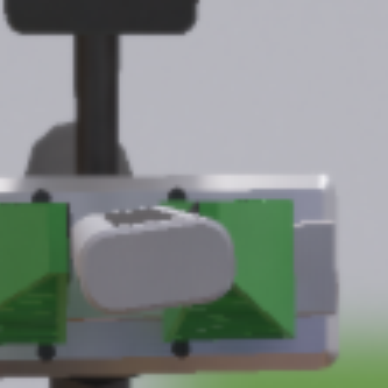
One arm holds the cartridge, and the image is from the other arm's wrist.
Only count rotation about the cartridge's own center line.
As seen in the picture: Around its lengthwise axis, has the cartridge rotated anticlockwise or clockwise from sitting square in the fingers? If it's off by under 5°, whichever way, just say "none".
anticlockwise
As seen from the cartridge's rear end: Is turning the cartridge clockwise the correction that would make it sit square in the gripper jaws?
no
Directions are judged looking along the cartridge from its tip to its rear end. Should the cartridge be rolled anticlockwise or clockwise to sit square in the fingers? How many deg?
clockwise, 7°
